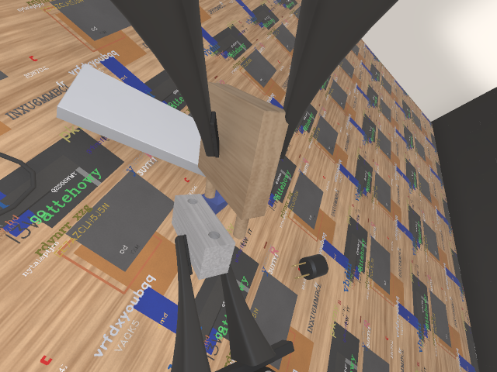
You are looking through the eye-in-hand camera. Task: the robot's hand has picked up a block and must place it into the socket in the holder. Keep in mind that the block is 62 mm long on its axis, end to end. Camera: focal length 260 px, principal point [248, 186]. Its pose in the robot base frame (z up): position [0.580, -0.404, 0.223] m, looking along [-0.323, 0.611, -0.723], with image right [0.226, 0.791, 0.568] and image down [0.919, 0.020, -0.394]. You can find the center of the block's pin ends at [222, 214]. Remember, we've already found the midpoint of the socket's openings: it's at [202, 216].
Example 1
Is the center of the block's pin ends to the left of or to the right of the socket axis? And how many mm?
11.1 mm right

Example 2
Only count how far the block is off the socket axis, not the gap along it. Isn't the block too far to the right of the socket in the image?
Yes

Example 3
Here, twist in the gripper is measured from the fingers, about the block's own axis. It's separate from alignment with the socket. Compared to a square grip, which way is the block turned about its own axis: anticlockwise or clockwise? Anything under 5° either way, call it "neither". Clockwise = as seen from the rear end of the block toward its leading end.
anticlockwise

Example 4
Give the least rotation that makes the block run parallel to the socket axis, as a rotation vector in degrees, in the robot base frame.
[-2, 0, -2]

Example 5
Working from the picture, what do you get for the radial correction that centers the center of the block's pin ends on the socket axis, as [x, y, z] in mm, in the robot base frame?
[-17.5, 0.8, -13.7]

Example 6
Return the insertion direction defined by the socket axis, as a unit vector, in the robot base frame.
[0.62, 0.10, -0.78]

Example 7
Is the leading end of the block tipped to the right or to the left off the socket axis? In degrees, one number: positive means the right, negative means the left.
+3

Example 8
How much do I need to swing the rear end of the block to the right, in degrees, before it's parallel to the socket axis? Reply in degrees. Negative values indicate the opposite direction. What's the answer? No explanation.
+3

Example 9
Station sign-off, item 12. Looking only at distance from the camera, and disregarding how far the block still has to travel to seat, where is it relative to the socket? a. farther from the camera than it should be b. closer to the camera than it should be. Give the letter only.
b
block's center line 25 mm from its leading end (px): [229, 172]
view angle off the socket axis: 56°
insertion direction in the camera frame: [-0.23, 0.88, 0.42]
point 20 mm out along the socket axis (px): [207, 188]
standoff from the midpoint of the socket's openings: 16.9 mm
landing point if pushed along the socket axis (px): [217, 239]
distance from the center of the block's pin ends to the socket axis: 22.3 mm
